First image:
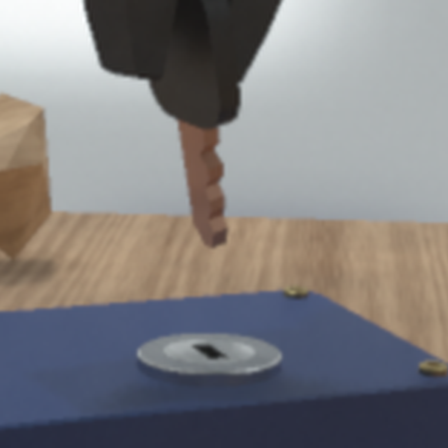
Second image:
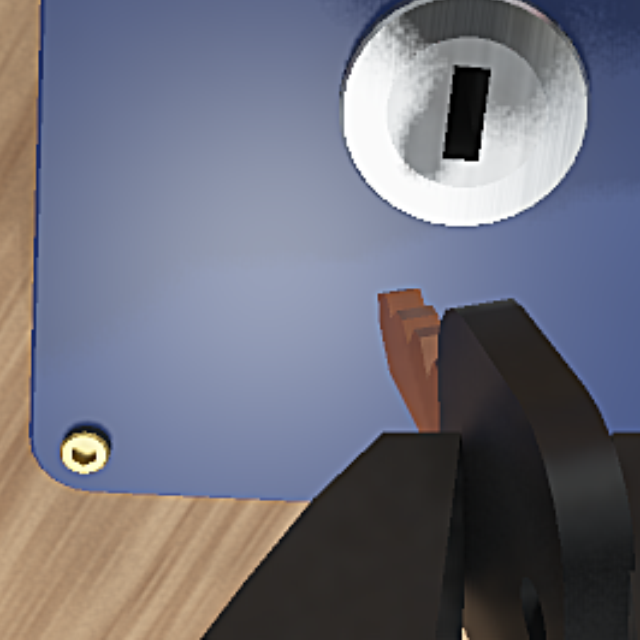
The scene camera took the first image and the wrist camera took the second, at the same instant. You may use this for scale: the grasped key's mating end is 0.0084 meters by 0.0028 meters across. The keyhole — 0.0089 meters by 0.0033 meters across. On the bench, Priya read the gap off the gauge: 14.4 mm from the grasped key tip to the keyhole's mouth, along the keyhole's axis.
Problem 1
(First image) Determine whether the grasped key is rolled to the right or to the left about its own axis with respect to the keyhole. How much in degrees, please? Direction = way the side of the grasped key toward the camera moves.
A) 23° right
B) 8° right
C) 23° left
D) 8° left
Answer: B

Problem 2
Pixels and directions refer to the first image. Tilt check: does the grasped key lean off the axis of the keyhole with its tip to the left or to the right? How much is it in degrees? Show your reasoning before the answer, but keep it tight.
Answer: Tip at (215, 243)
30 mm back along its center line: (188, 59)
If it were straight, that would be at (222, 50)
The difference has a component of 33.3 px to the left
At about 6.55 px/mm, that's 33.3 / 6.55 = 5.1 mm
Its back end leans asin(5.1 / 30) = 10° that way, so its tip points to the right
Final answer: 10° right

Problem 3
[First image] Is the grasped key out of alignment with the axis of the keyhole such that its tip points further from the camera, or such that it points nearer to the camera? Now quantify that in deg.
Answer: 9° further

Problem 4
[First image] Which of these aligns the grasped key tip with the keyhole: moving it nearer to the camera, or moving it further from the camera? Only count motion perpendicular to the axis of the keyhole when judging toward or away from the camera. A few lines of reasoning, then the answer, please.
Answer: The first image: tip at (215, 243), keyhole at (209, 351)
The second image: tip at (395, 305), keyhole at (466, 113)
Let g be the gap along the axis, d the offset away from the first image's camera, and s the offset to the right in the first image
s ≈ 0.4 mm
In the first image it looks 17.3 mm out along the axis: 0.96 g + 0.27 d = 17.3
In the second image it looks 14.3 mm out along the axis: 0.35 g + 0.74 d - 0.58 s = 14.3
Solving: g = 14.4 mm, d = 12.8 mm
Final answer: Nearer
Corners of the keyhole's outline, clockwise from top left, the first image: (189, 345), (208, 343), (229, 358), (209, 359)
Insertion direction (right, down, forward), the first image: [0.00, 0.92, 0.40]
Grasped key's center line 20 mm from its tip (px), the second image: (464, 428)
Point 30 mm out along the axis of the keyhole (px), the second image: (492, 266)
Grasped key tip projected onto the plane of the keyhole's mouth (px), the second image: (394, 229)
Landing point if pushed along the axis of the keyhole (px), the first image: (212, 330)
